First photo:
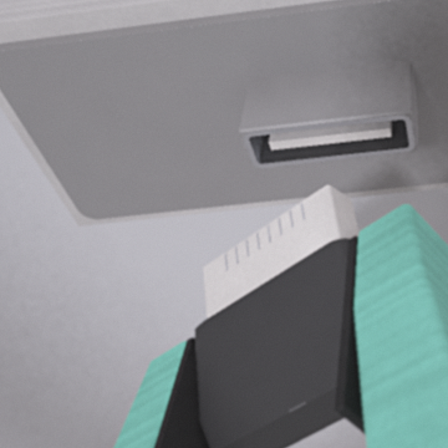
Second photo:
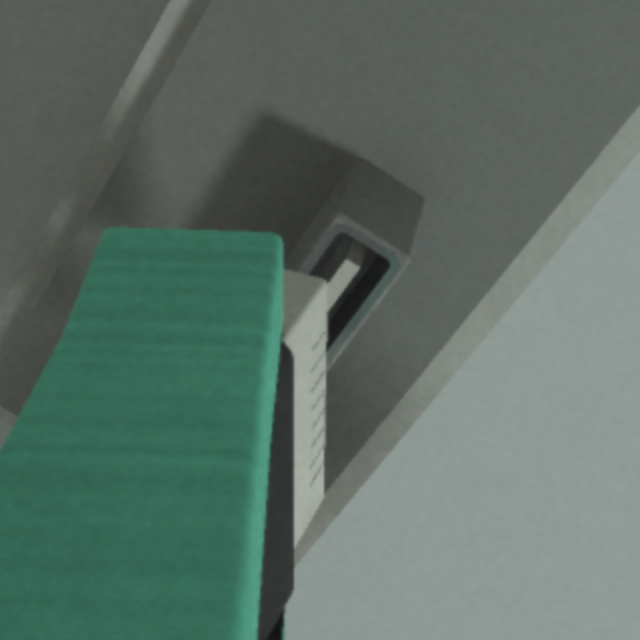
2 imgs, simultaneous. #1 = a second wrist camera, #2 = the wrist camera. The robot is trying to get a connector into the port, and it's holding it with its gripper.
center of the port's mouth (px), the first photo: (329, 142)
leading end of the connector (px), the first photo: (275, 234)
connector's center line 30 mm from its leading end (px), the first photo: (299, 395)
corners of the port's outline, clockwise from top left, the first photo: (247, 136), (405, 118), (410, 147), (258, 164)
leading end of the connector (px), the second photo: (296, 388)
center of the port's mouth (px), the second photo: (301, 335)
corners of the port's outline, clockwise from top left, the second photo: (340, 229), (393, 262), (266, 432), (217, 403)
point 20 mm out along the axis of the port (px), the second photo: (264, 434)
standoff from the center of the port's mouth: 22 mm
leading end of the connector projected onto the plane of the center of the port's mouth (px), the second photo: (334, 284)
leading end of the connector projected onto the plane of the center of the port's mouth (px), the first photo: (287, 148)
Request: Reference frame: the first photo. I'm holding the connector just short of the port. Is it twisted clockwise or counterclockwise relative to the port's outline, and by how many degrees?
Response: Counterclockwise, 28 degrees.
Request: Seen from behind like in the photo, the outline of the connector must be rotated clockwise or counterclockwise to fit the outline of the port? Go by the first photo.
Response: clockwise
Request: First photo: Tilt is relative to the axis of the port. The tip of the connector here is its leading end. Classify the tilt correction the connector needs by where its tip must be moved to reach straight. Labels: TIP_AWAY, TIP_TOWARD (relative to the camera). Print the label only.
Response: TIP_AWAY
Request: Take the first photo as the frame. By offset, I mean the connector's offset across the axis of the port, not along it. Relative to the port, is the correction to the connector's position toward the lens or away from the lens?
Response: Toward the lens
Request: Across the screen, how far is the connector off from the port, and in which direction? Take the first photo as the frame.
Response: 8 mm to the left
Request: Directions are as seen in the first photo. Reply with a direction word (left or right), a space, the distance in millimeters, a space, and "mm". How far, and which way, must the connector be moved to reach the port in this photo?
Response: right 8 mm
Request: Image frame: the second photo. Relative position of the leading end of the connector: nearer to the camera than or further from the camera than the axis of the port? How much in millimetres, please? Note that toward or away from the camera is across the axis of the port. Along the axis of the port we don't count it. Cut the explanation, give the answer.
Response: nearer, 8 mm
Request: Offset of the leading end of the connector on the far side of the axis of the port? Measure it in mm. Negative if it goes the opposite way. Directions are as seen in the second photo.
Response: -8
